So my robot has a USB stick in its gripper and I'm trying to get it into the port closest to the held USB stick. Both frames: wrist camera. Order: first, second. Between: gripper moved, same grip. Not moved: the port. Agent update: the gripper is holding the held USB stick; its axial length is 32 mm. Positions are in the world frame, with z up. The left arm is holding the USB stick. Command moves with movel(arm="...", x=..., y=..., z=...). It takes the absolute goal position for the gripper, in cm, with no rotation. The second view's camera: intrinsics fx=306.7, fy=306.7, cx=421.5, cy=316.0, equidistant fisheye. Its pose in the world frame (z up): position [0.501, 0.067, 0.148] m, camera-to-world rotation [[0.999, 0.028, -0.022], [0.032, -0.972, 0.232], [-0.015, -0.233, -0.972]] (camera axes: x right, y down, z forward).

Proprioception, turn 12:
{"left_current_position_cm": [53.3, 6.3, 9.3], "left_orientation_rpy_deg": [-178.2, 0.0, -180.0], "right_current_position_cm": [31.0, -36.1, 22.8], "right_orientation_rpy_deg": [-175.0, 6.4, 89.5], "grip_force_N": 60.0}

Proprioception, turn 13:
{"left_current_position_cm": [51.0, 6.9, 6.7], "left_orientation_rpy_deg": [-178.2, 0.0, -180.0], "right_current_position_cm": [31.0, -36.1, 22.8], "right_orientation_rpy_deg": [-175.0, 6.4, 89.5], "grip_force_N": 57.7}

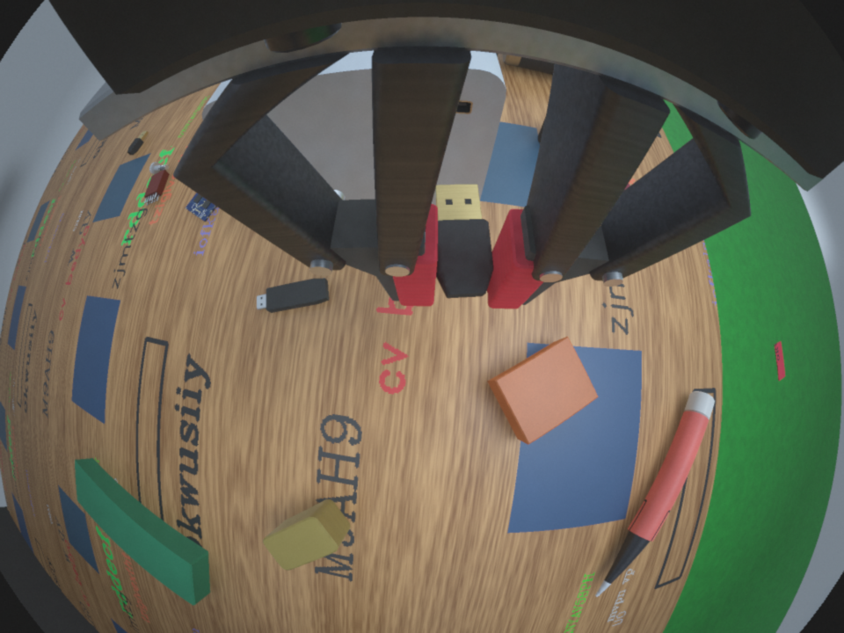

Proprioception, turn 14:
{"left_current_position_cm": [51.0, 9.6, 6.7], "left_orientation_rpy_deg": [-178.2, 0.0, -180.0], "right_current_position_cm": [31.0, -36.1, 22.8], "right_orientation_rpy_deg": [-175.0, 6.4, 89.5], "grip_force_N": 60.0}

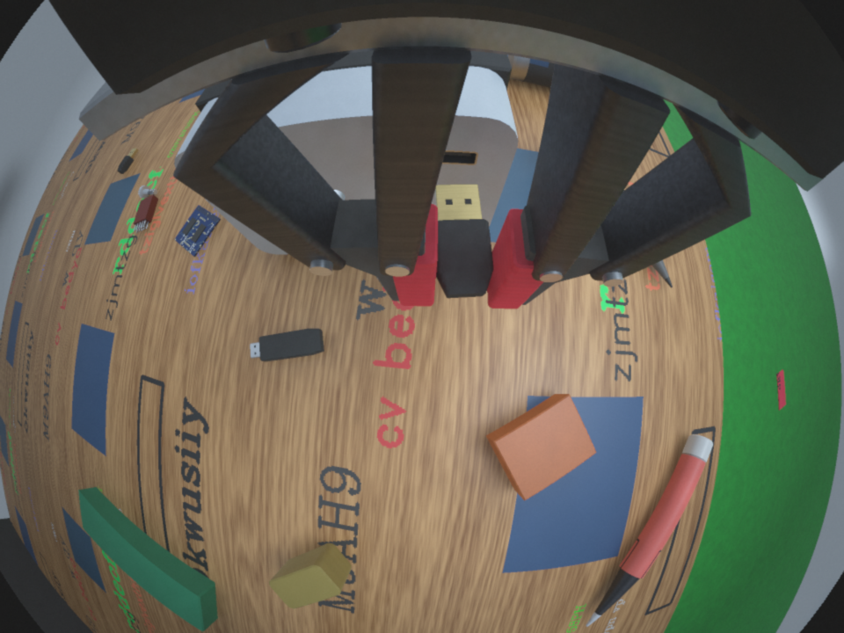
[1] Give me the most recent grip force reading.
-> 60.0 N
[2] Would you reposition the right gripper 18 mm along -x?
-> movel(arm="right", x=29.2, y=-36.1, z=22.8)
